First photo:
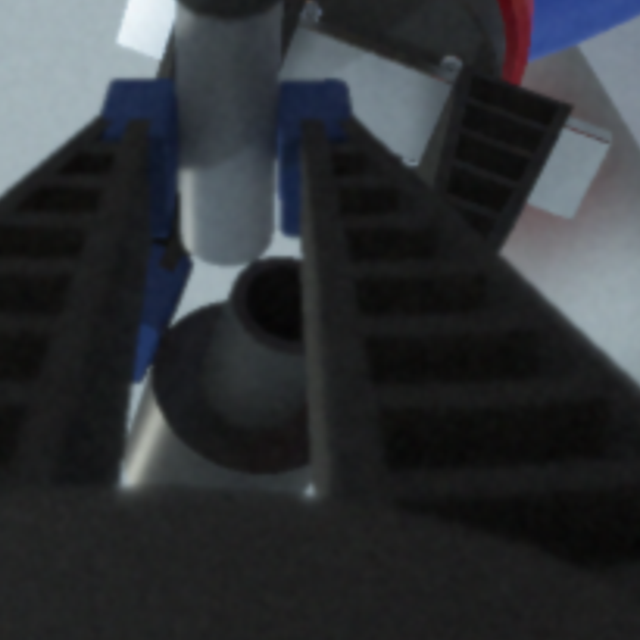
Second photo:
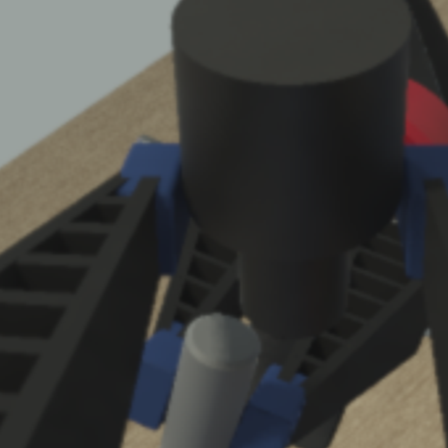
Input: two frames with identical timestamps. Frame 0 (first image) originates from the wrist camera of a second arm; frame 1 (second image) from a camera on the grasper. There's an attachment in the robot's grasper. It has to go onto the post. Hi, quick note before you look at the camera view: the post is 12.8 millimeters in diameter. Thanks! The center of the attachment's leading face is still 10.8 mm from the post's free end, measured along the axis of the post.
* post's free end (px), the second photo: (224, 338)
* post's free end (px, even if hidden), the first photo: (227, 236)
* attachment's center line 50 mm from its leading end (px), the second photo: (291, 37)
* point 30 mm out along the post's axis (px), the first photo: (228, 361)
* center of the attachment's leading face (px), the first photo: (289, 303)
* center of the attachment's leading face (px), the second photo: (294, 301)
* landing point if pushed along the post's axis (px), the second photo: (280, 345)
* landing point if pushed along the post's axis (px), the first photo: (292, 255)
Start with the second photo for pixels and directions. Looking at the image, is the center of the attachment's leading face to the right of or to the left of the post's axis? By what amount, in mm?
right, 9 mm
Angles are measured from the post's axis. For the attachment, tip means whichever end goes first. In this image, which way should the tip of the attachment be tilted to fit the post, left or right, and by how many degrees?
Left, 13 degrees
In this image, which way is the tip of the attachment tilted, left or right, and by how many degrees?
Right, 13 degrees
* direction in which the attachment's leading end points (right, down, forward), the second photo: [0.01, 0.89, 0.45]
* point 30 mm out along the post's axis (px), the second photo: (259, 203)
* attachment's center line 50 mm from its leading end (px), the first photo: (220, 454)
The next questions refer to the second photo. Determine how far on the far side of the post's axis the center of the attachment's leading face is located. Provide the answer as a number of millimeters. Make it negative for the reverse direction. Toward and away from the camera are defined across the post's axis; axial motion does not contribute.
2
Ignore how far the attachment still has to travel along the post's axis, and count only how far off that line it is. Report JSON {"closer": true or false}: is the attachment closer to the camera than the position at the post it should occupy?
{"closer": false}
